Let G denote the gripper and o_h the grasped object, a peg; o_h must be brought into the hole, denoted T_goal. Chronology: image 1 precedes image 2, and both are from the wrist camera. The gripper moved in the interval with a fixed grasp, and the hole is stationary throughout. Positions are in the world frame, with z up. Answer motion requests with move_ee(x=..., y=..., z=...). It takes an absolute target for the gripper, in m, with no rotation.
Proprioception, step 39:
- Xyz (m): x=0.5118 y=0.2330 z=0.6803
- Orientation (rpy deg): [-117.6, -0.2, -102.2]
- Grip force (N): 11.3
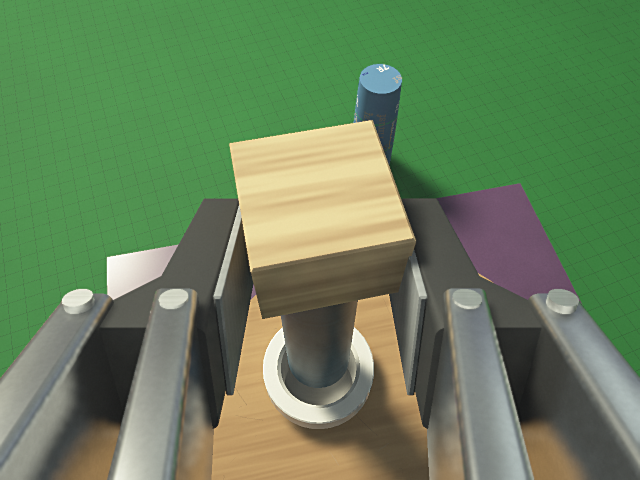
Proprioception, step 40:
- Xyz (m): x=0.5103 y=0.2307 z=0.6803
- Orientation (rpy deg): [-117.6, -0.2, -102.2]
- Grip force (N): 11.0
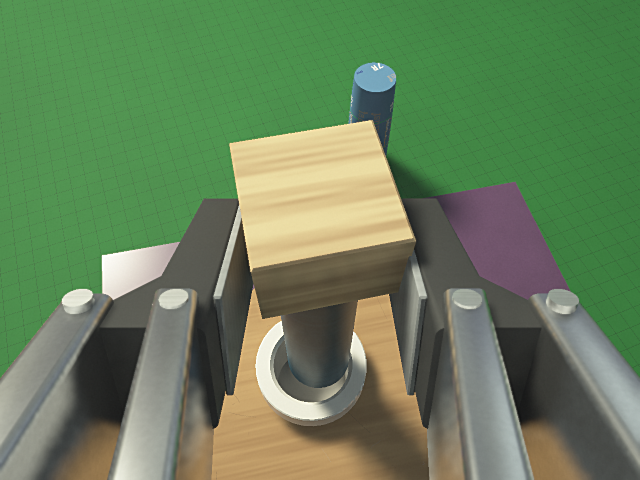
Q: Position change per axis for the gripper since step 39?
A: x=-0.0015 y=-0.0023 z=0.0000
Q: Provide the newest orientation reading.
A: [-117.6, -0.2, -102.2]
